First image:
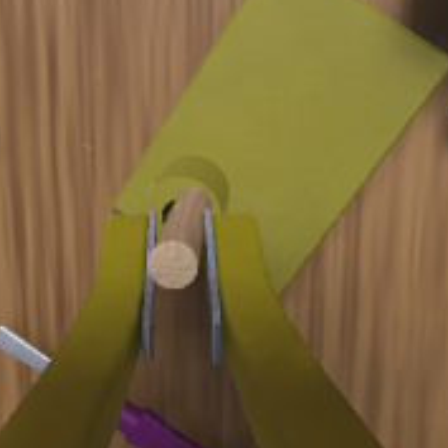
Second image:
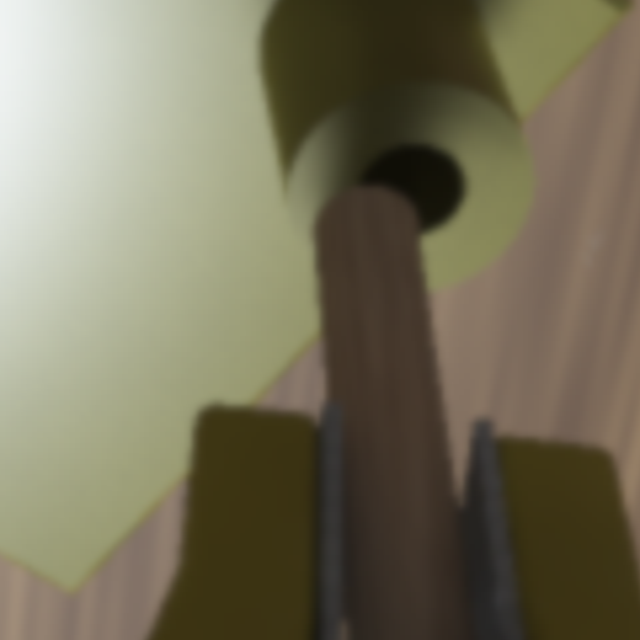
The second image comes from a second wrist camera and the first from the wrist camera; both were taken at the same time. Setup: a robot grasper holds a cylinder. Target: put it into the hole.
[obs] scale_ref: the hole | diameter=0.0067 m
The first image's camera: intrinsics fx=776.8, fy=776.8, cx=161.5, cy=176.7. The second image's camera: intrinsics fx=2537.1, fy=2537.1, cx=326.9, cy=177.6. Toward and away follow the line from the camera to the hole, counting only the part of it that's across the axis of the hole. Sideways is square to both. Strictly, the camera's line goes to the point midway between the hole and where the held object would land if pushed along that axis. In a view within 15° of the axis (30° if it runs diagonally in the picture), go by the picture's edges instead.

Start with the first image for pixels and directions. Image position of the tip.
x=193, y=204
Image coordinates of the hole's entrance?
x=179, y=217
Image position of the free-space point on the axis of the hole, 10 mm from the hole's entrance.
x=171, y=234
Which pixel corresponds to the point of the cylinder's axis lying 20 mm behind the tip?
x=184, y=230
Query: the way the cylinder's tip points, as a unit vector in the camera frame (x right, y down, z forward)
[0.11, -0.16, 0.98]
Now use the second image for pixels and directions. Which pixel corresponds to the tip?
x=365, y=229
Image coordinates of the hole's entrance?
x=411, y=190
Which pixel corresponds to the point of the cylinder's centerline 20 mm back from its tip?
x=390, y=450
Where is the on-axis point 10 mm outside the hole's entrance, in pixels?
x=438, y=283
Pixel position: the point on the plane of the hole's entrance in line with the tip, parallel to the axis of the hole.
x=364, y=225
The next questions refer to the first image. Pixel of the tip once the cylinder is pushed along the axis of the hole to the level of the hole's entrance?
x=193, y=203
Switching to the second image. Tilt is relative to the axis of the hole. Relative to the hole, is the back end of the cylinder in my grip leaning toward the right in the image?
No
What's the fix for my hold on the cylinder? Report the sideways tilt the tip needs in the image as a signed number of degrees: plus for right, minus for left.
-5°
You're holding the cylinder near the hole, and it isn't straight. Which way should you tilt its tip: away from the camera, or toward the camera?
away
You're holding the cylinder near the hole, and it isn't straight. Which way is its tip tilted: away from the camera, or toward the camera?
toward
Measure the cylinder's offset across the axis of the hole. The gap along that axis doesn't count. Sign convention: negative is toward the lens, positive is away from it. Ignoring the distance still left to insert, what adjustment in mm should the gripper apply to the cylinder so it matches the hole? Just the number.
-1.5
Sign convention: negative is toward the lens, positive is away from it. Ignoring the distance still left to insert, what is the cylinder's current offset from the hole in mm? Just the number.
1.5
